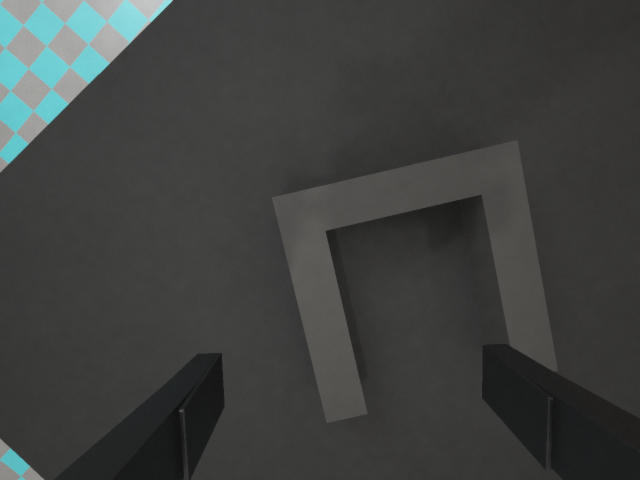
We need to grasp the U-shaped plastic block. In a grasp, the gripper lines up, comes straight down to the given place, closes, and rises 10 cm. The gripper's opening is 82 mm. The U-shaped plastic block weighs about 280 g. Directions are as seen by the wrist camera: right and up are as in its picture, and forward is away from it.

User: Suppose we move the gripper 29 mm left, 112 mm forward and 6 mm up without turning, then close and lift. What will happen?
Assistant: It's held firmly, and lifts cleanly.

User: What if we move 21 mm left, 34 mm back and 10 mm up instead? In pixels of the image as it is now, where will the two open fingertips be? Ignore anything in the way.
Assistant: (81, 398) and (461, 386)

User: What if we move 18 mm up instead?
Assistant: (223, 323) and (482, 315)

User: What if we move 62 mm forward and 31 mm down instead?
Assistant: (258, 391) and (422, 386)

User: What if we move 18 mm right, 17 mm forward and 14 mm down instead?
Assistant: (284, 399) and (507, 392)
